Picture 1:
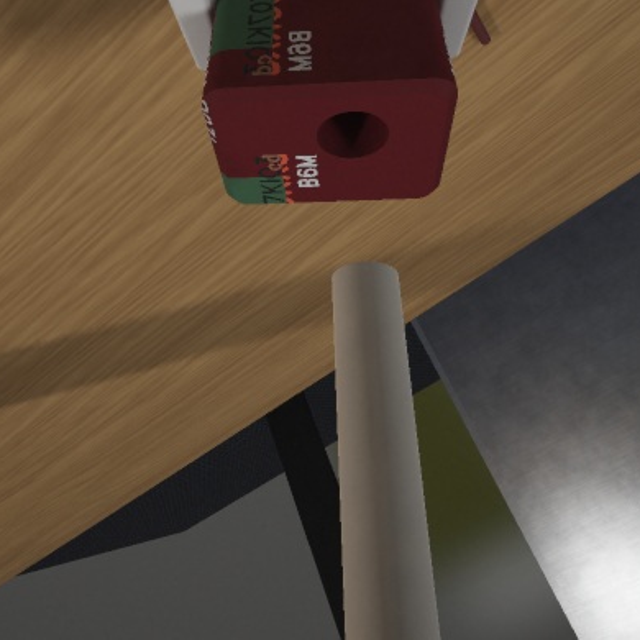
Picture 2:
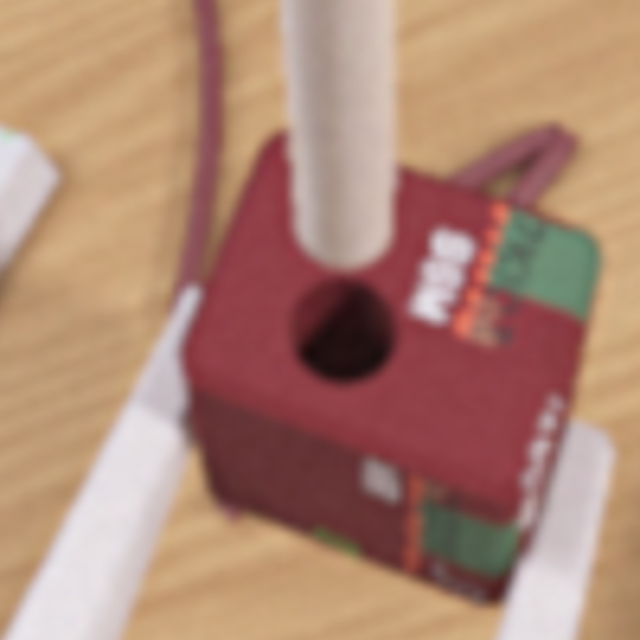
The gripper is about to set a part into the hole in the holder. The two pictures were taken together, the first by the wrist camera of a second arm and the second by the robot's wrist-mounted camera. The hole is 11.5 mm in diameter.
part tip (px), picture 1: (364, 277)
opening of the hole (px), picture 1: (352, 135)
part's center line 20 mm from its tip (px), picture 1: (377, 436)
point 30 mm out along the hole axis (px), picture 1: (366, 316)
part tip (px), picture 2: (344, 221)
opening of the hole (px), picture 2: (343, 330)
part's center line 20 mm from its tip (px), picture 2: (341, 134)
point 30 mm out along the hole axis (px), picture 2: (339, 217)
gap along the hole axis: 23.4 mm
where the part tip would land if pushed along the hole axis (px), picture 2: (347, 309)
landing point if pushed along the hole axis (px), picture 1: (354, 144)
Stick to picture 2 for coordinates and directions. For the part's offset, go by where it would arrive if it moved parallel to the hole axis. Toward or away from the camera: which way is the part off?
Away from the camera
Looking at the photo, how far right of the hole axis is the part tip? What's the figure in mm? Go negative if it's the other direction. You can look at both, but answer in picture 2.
+0.5
